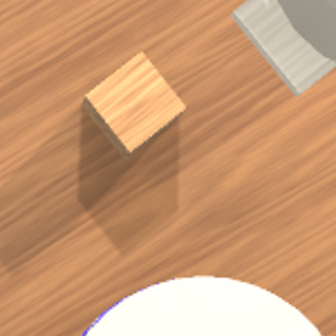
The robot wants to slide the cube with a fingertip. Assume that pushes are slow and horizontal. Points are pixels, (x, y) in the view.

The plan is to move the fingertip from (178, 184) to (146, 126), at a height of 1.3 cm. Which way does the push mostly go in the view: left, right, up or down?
up

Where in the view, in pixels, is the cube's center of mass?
(133, 106)

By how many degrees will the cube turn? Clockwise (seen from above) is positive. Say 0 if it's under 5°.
0
